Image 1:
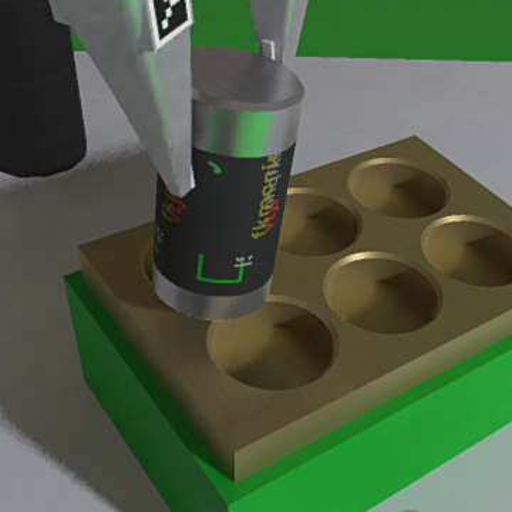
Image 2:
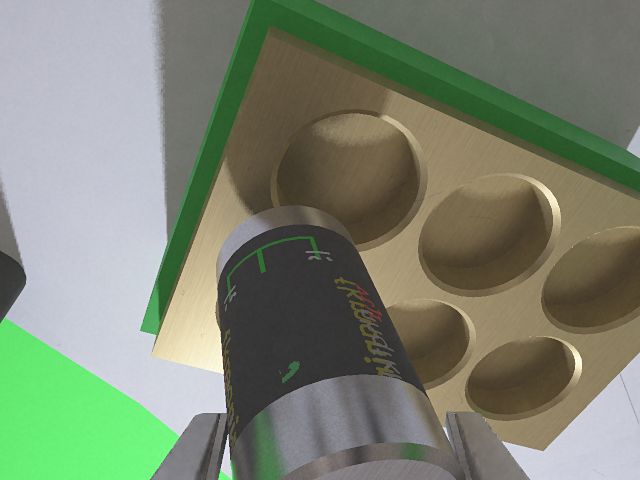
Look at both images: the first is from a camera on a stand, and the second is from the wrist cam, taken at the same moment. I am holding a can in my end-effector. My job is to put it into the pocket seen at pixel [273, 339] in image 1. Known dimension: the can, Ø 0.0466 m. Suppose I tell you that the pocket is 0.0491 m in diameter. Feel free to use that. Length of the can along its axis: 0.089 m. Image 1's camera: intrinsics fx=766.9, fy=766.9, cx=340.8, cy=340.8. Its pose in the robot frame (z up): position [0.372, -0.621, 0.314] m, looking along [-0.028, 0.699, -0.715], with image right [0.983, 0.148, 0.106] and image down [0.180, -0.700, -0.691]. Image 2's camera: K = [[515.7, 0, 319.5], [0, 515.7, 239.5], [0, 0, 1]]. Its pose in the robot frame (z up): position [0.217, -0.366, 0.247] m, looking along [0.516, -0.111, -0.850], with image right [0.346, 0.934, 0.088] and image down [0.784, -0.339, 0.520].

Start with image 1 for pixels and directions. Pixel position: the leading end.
(211, 286)
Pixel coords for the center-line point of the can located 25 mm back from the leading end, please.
(217, 234)
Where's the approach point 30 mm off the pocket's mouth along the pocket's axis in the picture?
(276, 283)
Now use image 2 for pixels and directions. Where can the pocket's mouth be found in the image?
(285, 312)
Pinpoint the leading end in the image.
(286, 263)
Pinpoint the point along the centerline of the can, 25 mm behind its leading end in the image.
(299, 312)
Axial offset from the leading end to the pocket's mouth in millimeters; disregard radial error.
11.8 mm
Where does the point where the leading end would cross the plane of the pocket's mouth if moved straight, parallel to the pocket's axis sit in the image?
(285, 244)
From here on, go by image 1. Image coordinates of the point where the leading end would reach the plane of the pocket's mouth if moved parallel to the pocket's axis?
(211, 307)
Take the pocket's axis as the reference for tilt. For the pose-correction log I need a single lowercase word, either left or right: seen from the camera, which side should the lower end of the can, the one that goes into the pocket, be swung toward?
right
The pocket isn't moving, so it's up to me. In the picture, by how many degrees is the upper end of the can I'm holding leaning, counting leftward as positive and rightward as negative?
-6°
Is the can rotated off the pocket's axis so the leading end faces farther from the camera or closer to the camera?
Closer
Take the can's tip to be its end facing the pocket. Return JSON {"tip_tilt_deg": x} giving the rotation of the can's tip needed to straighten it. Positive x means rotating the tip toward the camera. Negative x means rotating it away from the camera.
{"tip_tilt_deg": -5}
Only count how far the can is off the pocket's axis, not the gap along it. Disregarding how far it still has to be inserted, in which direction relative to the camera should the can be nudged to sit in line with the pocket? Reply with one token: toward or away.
toward
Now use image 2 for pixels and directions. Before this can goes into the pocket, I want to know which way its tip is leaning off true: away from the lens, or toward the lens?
Toward the lens
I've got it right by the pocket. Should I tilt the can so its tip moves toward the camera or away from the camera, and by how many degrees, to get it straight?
Tip away from the camera, 2°
